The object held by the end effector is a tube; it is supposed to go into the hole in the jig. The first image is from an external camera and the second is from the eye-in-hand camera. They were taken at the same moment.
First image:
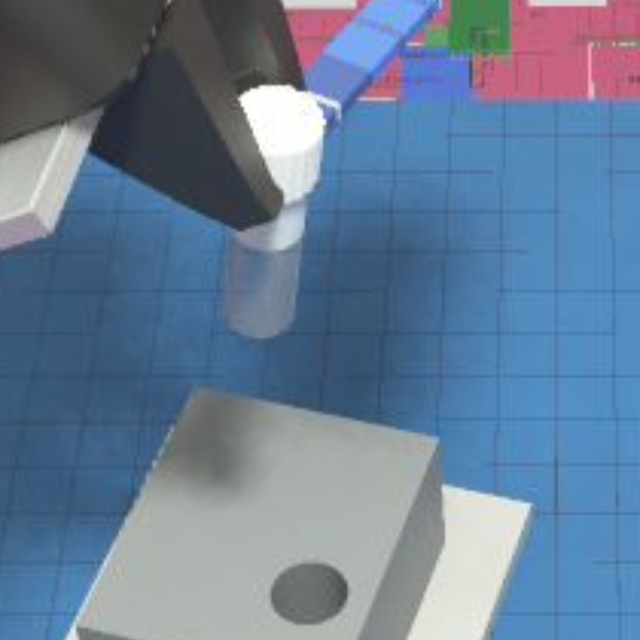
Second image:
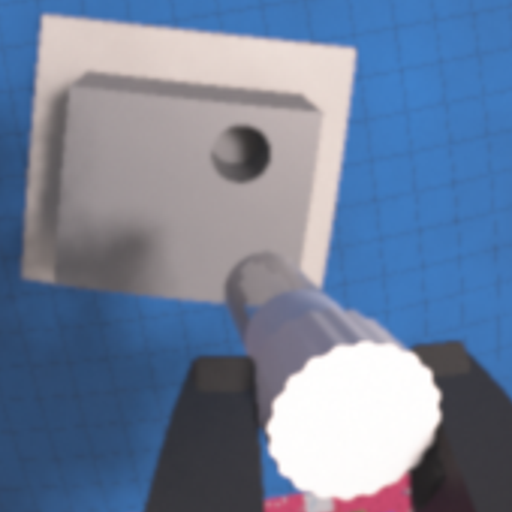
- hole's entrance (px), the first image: [309, 593]
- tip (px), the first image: [258, 313]
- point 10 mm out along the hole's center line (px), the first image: [305, 564]
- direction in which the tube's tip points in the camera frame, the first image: [-0.13, 0.64, 0.75]
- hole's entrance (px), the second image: [241, 154]
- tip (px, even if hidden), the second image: [263, 289]
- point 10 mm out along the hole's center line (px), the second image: [244, 162]
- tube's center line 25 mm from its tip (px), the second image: [293, 334]
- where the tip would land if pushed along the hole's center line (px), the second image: [230, 170]
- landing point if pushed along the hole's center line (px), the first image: [292, 579]
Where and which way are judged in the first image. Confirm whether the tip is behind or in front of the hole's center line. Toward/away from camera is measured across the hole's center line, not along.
behind
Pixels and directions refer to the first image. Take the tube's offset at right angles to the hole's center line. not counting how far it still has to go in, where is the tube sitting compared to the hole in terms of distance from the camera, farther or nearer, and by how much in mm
farther, 4.2 mm
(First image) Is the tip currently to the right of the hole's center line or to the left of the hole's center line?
left
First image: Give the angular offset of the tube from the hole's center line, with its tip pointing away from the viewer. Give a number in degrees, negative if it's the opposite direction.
6
